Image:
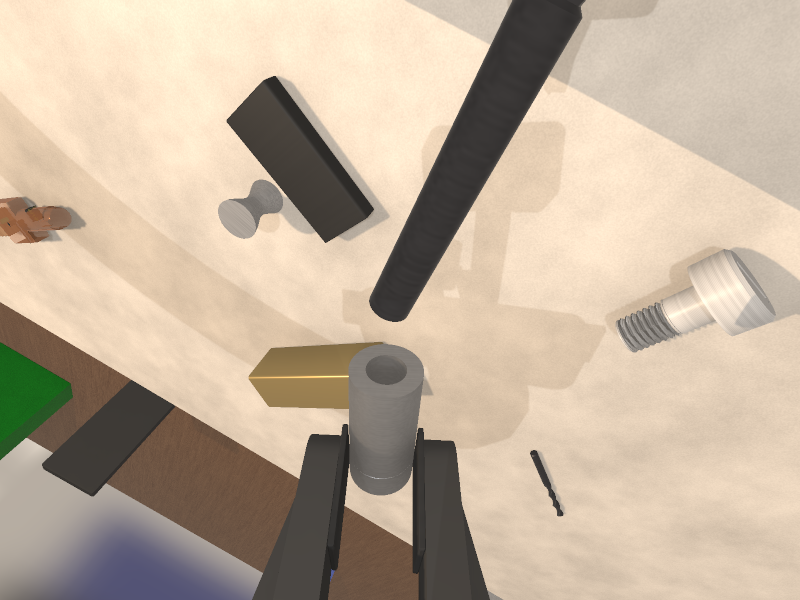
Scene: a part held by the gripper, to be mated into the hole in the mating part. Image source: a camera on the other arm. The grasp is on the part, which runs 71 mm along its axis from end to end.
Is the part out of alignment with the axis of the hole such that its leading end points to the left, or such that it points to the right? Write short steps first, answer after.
Leading end at x=387, y=308
20 mm back along its center line: x=470, y=152
If it were straight, that would be at x=397, y=125
The difference has a component of 73.2 px to the right
At about 11.59 px/mm, that's 73.2 / 11.59 = 6.3 mm
Its tail end leans asin(6.3 / 20) = 18° that way, so its leading end points to the left
Answer: left

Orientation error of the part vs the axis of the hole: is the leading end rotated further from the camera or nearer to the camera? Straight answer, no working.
further

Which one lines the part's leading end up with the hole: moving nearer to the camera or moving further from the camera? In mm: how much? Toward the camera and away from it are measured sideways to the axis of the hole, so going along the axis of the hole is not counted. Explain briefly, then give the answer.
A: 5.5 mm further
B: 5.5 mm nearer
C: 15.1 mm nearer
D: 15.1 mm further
Leading end at x=387, y=308, hole at x=386, y=369
Gap along the axis ≈ 15.1 mm
Pushed straight in, it lands at x=382, y=398
Its miss has a component of 29.1 px nearer to the camera
Scale that way ≈ 5.29 px/mm
Offset = 29.1 / 5.29 = 5.5 mm
Answer: A

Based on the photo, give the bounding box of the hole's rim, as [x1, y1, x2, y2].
[365, 355, 406, 384]

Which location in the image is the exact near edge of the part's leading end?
x=386, y=320

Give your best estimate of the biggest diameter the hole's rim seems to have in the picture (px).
41

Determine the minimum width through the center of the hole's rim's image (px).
29

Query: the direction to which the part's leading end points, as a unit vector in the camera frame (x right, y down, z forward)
[-0.37, 0.67, 0.64]

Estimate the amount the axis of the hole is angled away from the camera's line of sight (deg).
45

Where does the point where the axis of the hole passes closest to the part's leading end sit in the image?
x=391, y=282
